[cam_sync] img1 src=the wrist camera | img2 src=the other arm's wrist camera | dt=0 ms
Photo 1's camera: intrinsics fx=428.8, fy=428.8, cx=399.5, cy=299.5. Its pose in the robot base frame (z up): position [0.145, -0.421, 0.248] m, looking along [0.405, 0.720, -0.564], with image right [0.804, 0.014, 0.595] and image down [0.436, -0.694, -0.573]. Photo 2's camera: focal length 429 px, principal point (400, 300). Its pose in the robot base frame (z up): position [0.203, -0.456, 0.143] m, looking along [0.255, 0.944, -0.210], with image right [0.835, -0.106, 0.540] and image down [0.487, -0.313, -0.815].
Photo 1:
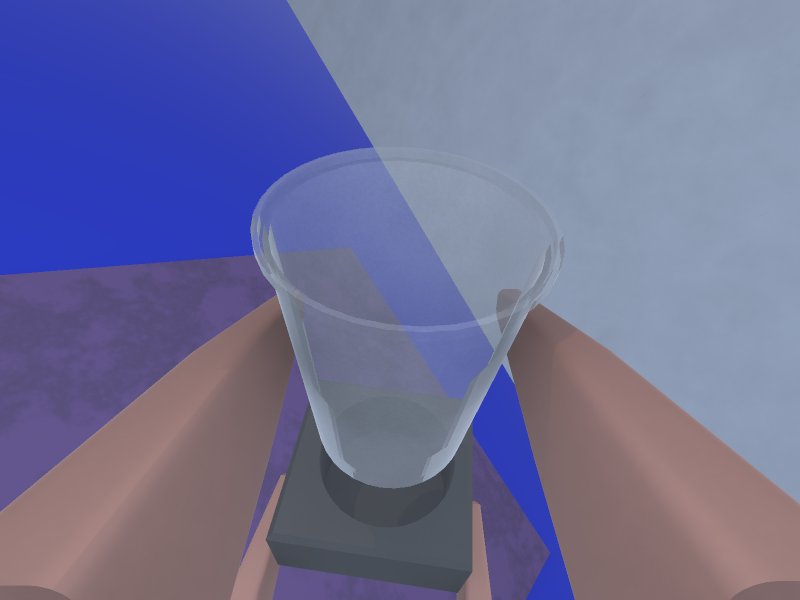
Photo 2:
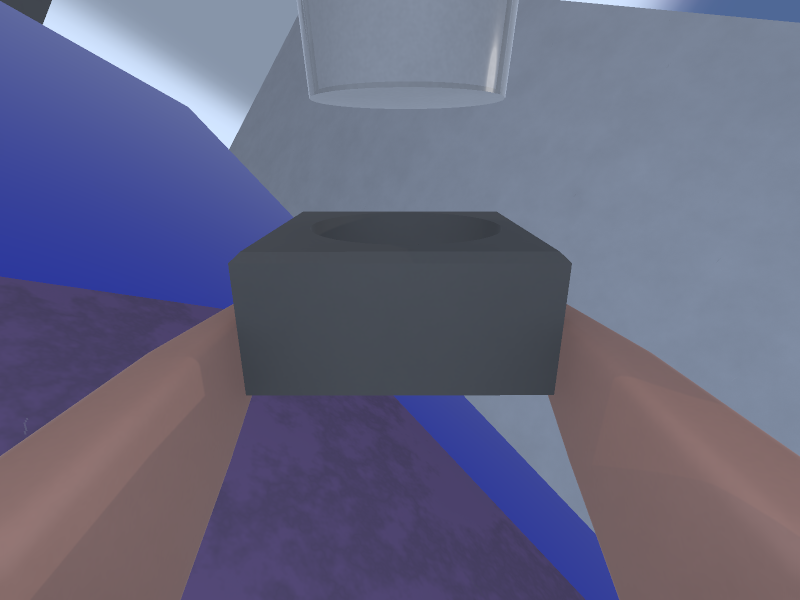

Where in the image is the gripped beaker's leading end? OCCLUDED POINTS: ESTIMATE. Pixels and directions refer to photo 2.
(406, 100)
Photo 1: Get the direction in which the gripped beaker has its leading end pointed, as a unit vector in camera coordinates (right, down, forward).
[-0.06, 0.71, 0.70]
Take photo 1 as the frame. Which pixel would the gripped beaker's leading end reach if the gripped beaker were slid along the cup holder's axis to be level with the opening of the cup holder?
(387, 457)
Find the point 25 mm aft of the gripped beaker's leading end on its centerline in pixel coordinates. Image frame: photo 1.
(396, 361)
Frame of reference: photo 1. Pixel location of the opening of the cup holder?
(387, 454)
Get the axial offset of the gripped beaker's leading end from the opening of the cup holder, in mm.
26.6
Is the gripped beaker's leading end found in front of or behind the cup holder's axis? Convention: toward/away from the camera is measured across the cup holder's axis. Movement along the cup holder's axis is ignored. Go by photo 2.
In front
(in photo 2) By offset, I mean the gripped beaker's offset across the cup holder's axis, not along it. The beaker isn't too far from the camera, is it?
No, it isn't.
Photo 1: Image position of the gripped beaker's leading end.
(391, 415)
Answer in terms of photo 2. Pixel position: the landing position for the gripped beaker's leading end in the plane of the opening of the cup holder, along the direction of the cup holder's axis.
(406, 226)
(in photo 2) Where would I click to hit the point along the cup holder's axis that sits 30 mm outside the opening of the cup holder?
(406, 83)
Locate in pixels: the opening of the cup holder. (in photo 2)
(405, 225)
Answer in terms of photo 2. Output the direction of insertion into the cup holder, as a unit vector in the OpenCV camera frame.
[0.00, 0.94, 0.33]
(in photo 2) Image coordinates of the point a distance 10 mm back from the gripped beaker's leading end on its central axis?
(407, 46)
